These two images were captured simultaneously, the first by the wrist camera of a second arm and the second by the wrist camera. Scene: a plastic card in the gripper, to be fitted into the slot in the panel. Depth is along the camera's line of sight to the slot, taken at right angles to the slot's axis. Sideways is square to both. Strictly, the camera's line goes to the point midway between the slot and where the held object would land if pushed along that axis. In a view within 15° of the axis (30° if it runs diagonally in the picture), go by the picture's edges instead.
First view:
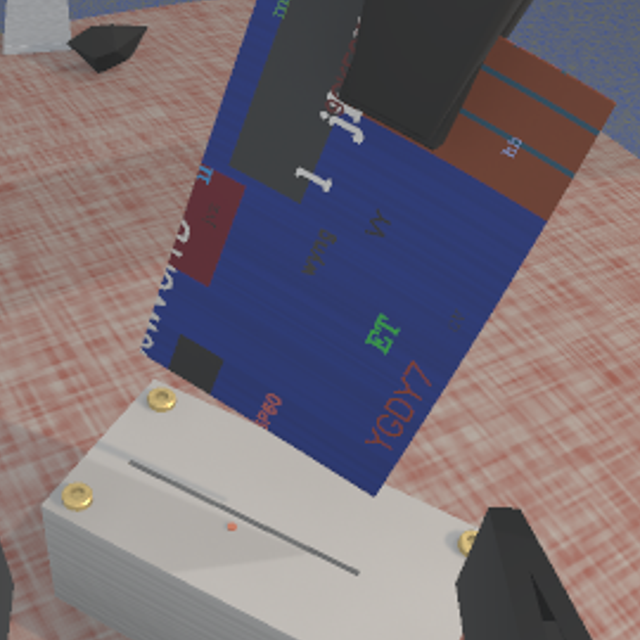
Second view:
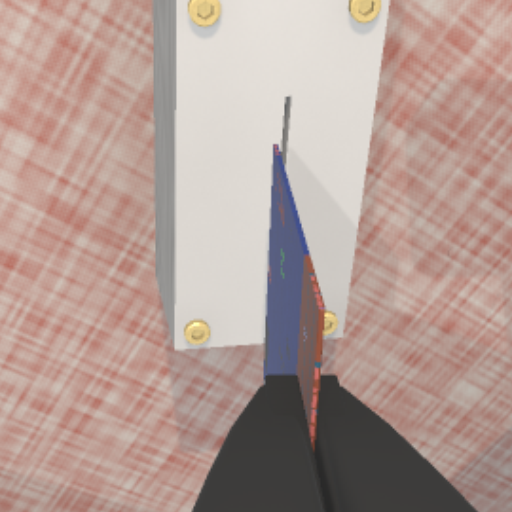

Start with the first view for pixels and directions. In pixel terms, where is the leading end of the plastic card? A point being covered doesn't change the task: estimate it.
[255, 422]

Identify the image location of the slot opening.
[240, 515]

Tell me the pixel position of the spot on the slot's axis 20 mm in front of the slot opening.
[248, 452]

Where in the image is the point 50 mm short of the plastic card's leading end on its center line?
[354, 208]

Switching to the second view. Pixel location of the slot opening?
[279, 213]

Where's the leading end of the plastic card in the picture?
[269, 270]

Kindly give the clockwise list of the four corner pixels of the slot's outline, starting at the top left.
[285, 100], [291, 100], [273, 309], [268, 310]

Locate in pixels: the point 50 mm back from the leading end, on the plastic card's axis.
[289, 371]

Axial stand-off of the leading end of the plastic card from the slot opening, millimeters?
21 mm

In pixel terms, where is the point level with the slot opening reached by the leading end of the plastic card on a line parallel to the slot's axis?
[250, 223]

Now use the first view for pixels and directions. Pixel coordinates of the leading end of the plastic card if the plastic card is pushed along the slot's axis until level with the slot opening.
[246, 490]

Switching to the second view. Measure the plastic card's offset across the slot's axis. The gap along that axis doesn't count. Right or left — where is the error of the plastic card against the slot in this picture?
Left

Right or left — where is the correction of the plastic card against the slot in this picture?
Right

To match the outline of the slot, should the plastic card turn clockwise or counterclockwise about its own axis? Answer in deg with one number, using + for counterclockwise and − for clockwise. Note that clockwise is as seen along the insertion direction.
0

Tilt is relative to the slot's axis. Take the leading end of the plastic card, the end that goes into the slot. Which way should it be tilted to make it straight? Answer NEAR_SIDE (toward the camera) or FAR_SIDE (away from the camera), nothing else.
NEAR_SIDE

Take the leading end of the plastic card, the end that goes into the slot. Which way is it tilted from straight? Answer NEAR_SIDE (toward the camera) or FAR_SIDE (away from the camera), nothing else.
FAR_SIDE

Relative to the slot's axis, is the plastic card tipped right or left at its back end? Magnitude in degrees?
left, 4°

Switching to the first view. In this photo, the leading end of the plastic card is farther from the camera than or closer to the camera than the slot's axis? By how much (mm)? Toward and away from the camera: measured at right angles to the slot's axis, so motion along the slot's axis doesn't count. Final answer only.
farther, 7 mm

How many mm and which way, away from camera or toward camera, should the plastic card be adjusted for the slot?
7 mm toward the camera.

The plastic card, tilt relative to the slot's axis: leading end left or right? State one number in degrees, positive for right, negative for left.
-13

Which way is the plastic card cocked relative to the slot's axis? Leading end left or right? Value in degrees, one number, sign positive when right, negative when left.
-13
